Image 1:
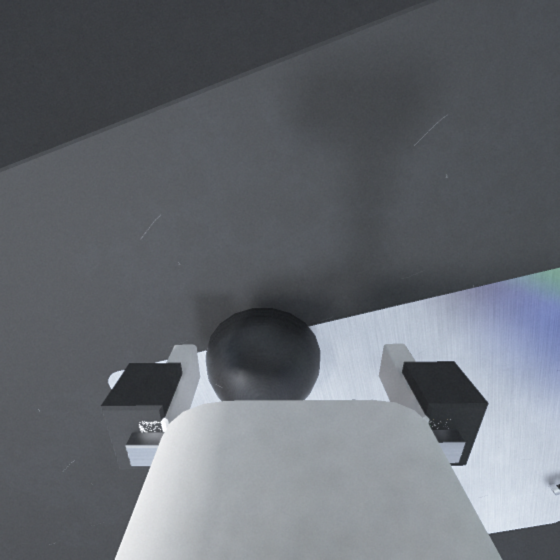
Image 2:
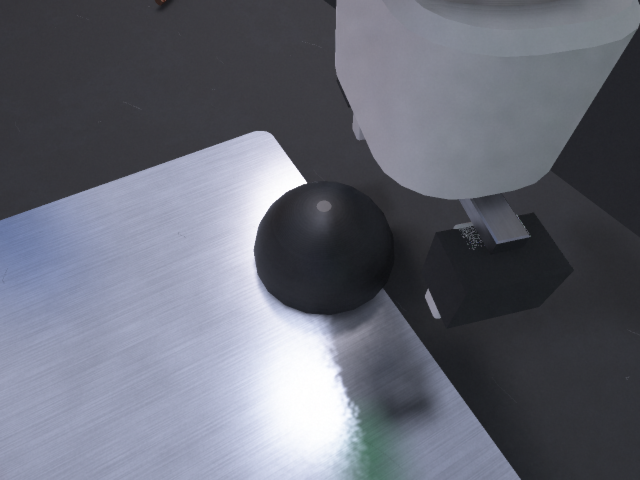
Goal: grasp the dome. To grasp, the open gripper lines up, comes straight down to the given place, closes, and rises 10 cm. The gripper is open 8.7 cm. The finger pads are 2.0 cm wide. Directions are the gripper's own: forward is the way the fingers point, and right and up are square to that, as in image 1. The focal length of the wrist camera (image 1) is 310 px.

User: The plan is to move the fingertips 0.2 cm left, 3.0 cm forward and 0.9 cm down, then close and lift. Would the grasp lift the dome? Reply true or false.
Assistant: false

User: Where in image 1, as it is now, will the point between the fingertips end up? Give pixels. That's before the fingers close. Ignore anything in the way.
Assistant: (284, 339)

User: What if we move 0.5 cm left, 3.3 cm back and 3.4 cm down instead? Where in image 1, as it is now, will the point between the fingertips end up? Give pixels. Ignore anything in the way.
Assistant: (281, 475)

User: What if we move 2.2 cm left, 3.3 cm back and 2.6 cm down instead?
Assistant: (239, 463)

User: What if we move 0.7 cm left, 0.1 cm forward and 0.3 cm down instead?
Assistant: (274, 364)

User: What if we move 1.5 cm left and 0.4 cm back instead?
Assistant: (258, 366)
